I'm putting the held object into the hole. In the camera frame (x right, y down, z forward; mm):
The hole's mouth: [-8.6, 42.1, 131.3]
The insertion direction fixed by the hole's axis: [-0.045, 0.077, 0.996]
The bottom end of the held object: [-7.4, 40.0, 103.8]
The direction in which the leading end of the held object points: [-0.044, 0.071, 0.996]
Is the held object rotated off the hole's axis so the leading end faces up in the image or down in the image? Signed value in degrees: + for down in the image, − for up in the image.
0

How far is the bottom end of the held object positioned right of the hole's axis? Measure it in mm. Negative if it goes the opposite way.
0.0

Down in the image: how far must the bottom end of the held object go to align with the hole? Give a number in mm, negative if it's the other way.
-0.1
